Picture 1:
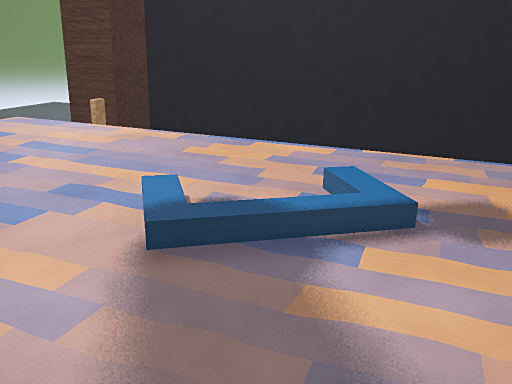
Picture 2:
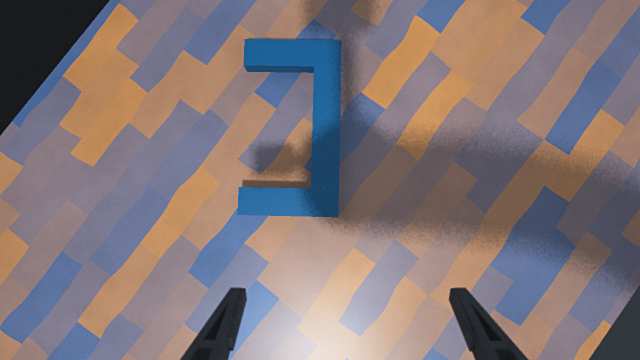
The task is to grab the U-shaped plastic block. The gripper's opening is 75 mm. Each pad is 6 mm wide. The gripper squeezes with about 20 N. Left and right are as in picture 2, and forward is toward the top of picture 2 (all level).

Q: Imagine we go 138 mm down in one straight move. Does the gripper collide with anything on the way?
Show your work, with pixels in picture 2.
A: Path of the gripper's tip: [347, 293] to [337, 252]
Height above the table: 176 mm to 38 mm
Nothing is in the way.
Answer: No
